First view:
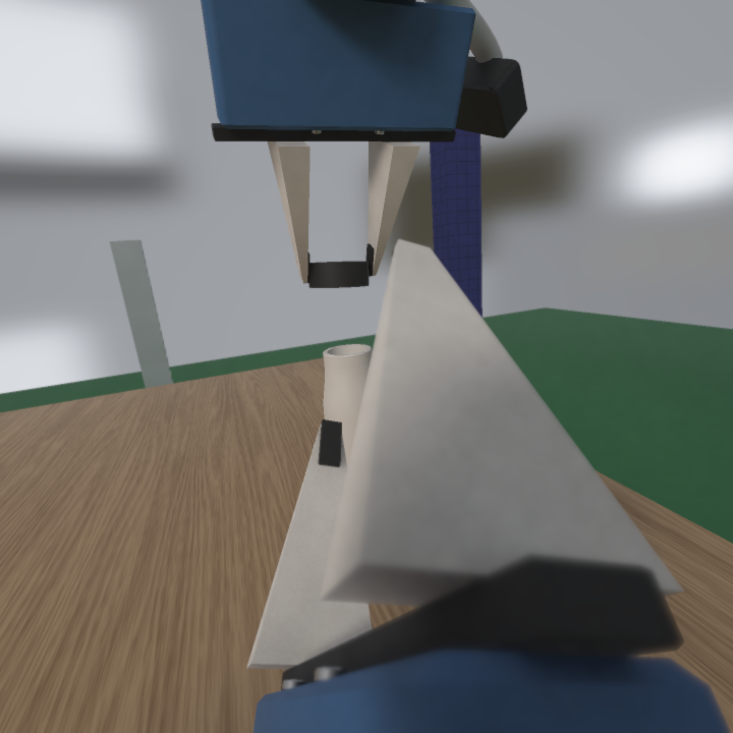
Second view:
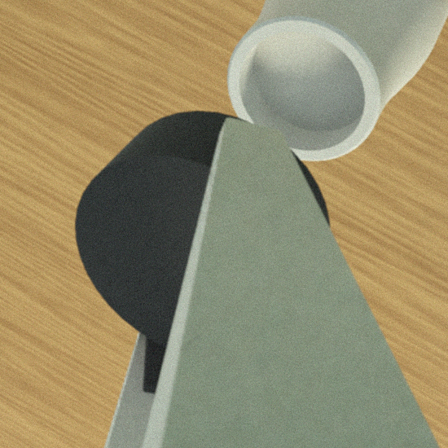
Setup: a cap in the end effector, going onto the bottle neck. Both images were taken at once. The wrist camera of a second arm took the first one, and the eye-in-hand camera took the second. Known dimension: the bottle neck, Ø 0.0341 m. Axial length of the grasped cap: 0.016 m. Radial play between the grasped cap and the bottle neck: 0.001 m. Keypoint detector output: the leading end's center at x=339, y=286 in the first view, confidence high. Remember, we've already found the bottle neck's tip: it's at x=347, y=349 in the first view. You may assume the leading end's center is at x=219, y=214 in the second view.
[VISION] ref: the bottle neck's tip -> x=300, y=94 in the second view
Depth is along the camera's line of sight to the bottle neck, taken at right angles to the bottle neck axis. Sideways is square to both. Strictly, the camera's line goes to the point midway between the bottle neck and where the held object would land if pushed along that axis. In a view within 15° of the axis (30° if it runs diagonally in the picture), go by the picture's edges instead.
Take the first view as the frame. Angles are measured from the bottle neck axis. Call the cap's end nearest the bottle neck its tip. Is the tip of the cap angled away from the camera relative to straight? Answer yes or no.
no
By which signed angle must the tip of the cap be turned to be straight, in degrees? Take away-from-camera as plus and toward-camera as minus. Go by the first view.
+2°
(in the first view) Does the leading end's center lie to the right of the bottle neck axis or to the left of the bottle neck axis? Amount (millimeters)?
1.1 mm left
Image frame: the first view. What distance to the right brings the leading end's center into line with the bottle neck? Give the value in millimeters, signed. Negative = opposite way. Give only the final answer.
1.1
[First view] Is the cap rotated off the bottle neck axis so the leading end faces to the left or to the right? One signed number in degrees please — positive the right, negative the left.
-3
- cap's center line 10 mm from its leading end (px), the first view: x=338, y=271
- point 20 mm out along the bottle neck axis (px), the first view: x=344, y=321
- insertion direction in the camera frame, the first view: [0.09, 0.96, 0.26]
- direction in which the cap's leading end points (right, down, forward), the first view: [0.03, 0.97, 0.23]
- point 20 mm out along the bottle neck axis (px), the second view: x=268, y=142
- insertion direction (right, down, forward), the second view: [0.40, -0.60, 0.69]
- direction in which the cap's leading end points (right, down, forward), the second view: [0.39, -0.55, 0.74]
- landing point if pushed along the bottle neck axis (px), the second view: x=297, y=98
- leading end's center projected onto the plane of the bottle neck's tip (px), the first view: x=345, y=349
